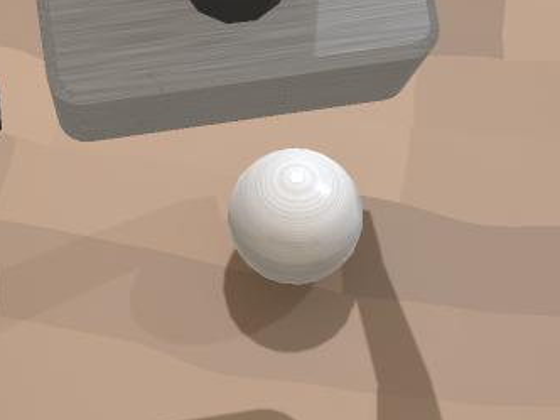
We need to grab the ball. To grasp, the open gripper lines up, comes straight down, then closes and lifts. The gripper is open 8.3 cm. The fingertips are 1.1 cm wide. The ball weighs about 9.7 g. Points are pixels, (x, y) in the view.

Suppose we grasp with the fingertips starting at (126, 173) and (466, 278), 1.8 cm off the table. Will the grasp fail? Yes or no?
No
